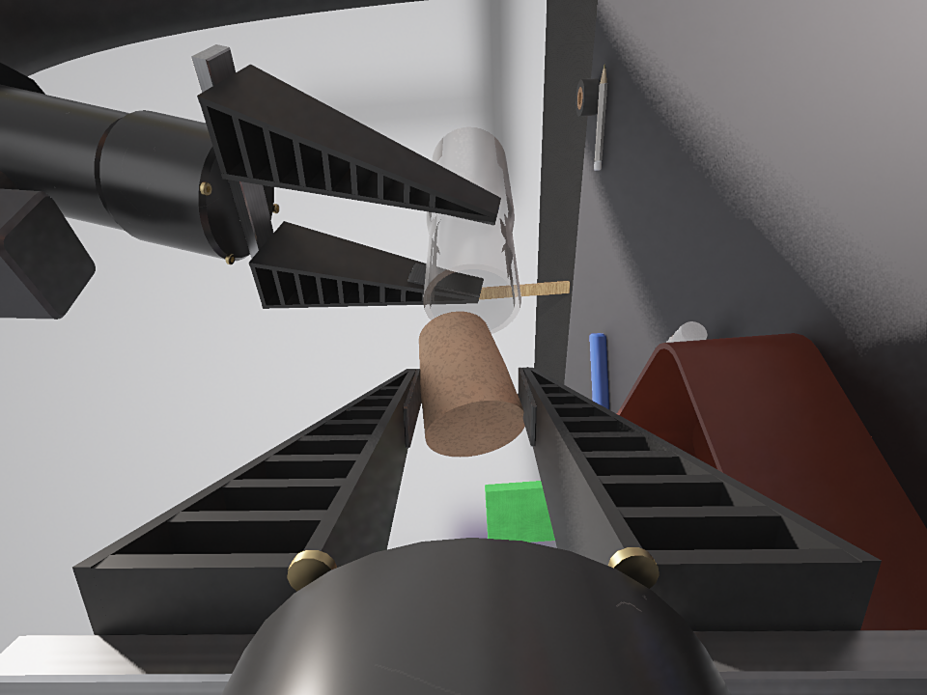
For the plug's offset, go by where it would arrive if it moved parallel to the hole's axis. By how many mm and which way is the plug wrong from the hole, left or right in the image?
7 mm left

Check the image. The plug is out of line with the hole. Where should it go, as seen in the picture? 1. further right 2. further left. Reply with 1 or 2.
1

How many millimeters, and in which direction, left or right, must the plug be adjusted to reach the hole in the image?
7 mm, right

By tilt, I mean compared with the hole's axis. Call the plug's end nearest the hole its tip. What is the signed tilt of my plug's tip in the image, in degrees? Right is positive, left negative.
-10.6°

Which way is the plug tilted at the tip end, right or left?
Left

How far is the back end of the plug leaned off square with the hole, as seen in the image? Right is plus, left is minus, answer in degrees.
10.6°

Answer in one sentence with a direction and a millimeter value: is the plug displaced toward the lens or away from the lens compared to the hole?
It is displaced 14 mm away from the lens.

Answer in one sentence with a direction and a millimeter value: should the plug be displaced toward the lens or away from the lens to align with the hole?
It should be displaced 14 mm toward the lens.
